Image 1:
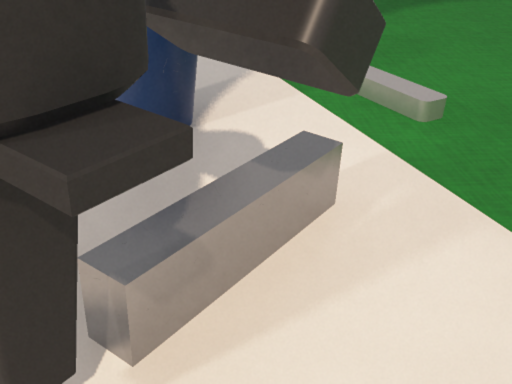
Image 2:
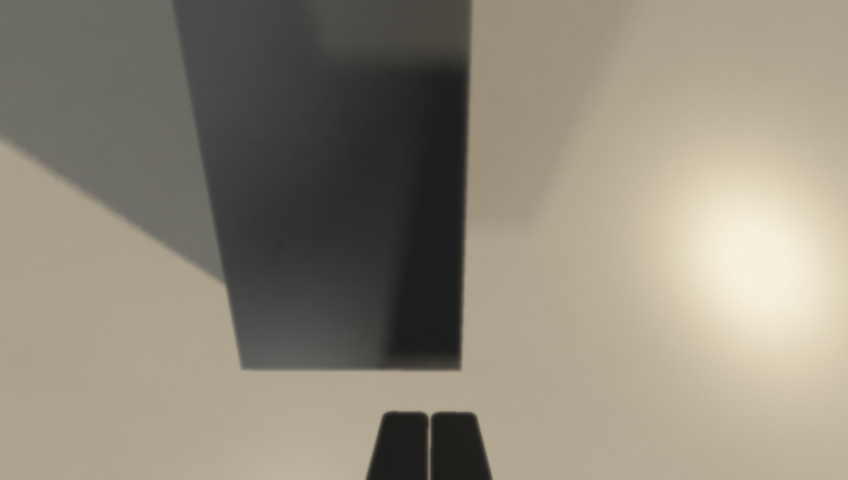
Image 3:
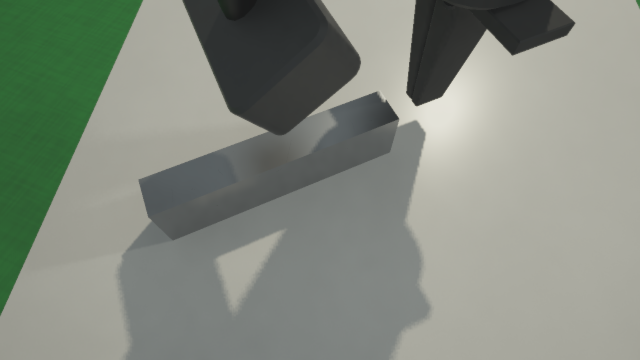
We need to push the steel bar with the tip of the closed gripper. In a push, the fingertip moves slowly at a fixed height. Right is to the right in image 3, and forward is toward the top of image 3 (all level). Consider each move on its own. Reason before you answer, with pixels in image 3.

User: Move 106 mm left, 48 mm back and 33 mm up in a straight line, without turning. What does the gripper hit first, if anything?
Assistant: Path of the gripper's tip: (423, 95) to (198, 133)
Height above the table: 15 mm to 49 mm
After 19 mm, a finger hits the steel bar at (387, 101).
Answer: The steel bar

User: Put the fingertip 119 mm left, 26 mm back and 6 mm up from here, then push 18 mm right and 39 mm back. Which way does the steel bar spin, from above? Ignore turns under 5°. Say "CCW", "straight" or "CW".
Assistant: Center of mass: (277, 164)
Path: (194, 128) to (220, 198)
Looking along the push, its line passes 31 mm right of the center of mass.
Pushing on the right turns it counterclockwise.
Answer: CCW

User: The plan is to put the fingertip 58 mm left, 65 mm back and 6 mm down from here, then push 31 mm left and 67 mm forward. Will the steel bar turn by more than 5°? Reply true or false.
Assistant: Center of mass: (277, 164)
Path: (317, 210) to (263, 100)
Looking along the push, its line passes 9 mm right of the center of mass.
Pushing on the right turns it counterclockwise.
Answer: true
